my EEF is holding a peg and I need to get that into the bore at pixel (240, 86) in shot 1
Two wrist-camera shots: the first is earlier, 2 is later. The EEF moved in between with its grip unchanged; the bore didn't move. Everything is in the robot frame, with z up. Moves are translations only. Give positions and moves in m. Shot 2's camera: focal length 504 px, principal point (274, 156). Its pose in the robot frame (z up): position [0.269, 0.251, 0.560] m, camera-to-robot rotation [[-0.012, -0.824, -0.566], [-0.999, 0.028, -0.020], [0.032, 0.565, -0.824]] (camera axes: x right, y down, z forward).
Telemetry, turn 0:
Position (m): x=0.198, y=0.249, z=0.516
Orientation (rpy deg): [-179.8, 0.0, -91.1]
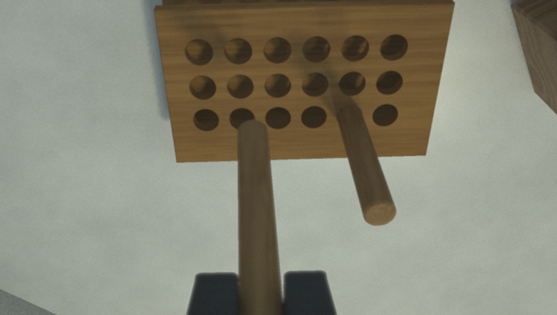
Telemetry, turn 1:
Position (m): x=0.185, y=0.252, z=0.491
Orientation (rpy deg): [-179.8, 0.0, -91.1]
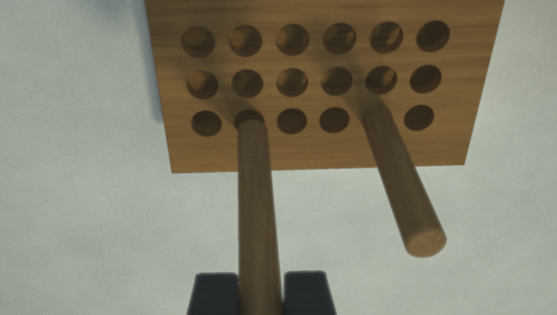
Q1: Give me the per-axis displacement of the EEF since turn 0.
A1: x=-0.013, y=0.003, z=-0.025

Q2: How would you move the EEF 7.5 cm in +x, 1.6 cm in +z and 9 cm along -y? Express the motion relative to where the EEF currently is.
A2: x=0.075, y=-0.090, z=0.016
